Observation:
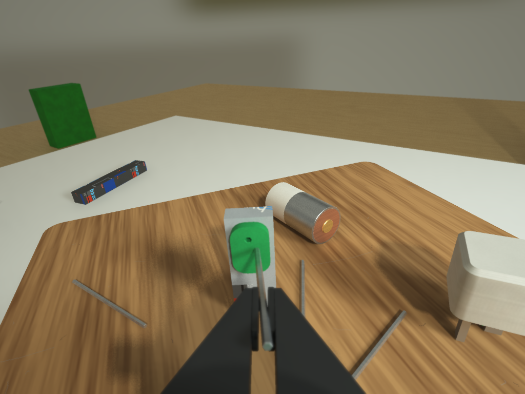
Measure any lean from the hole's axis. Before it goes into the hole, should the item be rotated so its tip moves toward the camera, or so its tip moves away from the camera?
It should be rotated so its tip moves toward the camera.
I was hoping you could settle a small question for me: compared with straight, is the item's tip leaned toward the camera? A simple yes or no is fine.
No
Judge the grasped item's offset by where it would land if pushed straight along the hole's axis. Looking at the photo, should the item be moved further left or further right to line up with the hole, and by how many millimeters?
Further left, 5 mm
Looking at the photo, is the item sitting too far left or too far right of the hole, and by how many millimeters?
Too far right, 5 mm
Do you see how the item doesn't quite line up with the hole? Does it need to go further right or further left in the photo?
It needs to go further left.
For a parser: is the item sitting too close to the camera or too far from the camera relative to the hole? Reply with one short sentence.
It is too far from the camera.
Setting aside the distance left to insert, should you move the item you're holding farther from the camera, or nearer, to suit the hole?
Nearer
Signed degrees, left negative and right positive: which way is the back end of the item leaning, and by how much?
+2°
